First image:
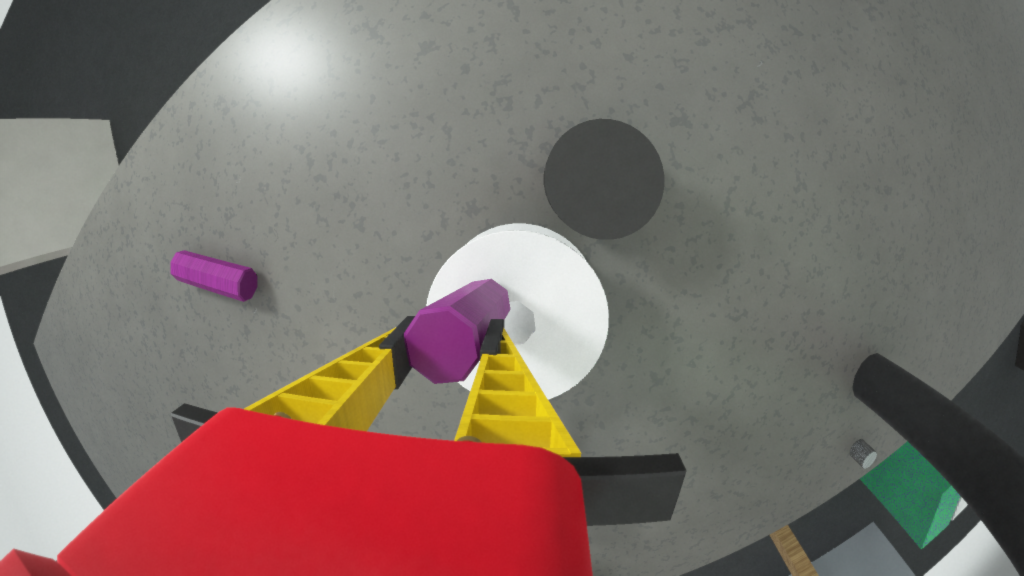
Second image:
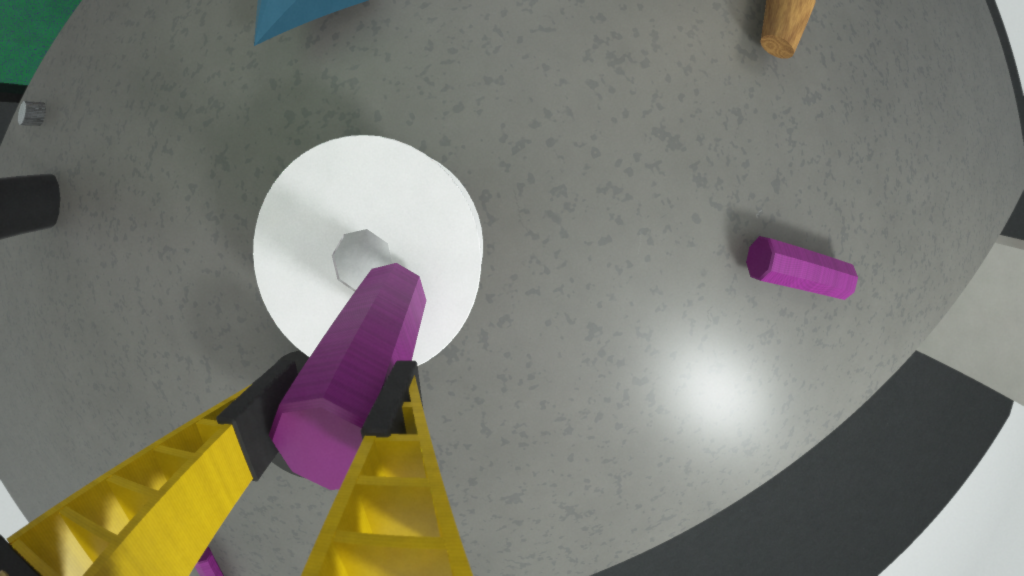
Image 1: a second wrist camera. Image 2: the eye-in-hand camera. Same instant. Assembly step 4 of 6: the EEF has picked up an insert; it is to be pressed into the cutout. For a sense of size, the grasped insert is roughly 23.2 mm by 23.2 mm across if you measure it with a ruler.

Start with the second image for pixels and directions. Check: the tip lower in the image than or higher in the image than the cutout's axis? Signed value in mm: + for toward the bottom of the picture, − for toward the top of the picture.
11.6
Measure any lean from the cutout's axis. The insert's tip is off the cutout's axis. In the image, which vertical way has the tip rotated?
Up
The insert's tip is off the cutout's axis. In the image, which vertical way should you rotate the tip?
Down
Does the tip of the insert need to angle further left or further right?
Further right
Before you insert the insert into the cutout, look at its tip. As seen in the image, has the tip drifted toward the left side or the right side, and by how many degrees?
The left side, 3 degrees
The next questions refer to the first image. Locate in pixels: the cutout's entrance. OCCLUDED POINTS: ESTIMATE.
(511, 323)
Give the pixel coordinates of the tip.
(486, 302)
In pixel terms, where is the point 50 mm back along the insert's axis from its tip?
(464, 324)
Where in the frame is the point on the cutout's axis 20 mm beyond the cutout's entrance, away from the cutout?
(509, 338)
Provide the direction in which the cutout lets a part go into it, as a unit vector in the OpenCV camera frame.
[0.06, -0.24, 0.97]
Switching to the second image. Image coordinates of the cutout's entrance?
(361, 261)
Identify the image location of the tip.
(393, 294)
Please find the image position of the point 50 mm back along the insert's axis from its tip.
(361, 365)
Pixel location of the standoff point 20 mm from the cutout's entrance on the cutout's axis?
(343, 272)
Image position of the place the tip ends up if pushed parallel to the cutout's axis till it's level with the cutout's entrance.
(396, 291)
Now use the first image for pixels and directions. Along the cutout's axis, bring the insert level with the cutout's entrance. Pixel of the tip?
(487, 300)
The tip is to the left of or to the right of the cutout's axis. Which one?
Left
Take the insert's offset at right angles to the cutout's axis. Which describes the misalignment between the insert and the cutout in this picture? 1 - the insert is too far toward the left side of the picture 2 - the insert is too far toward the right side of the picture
1
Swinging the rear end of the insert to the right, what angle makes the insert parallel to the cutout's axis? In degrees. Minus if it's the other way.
4
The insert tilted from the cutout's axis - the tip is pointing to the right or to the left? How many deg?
Right, 4°
